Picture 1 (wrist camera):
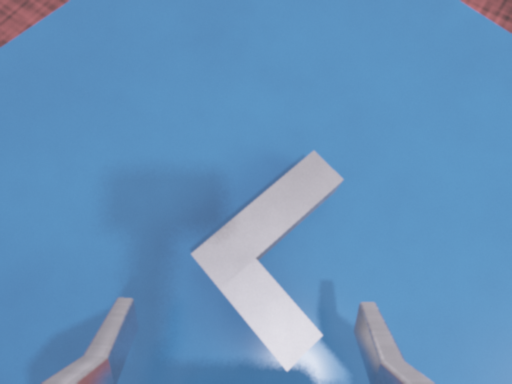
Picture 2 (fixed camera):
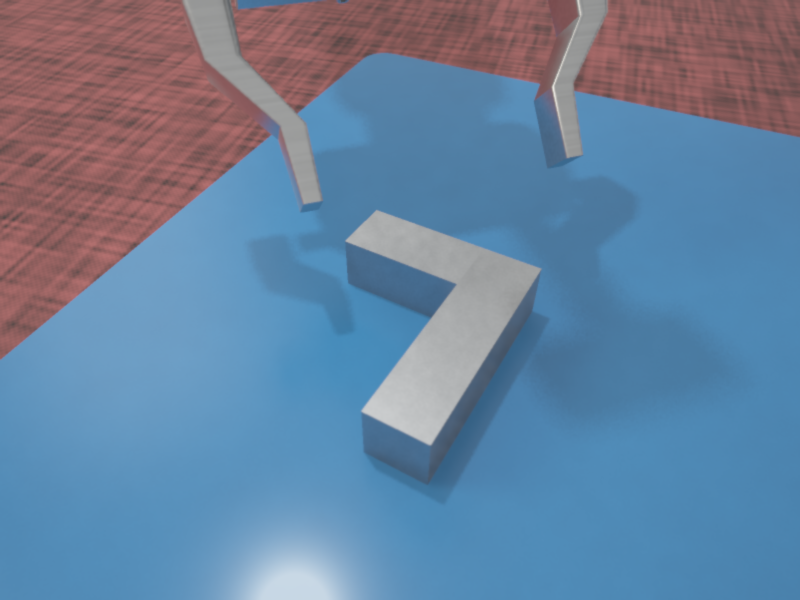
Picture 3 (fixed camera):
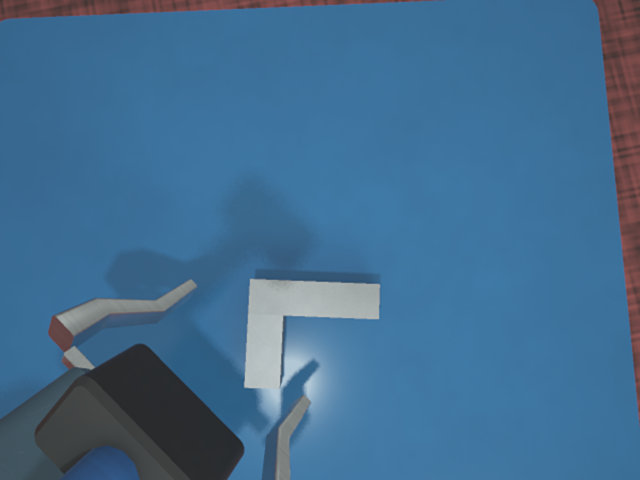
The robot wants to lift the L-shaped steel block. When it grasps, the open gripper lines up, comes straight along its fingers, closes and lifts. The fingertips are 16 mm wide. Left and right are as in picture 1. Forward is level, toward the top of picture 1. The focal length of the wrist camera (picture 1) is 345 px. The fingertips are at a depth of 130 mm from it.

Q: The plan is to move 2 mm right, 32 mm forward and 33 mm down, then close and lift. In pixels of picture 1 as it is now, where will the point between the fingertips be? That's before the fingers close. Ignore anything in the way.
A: (252, 244)

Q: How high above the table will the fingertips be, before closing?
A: 10 mm

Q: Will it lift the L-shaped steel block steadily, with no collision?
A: Yes.
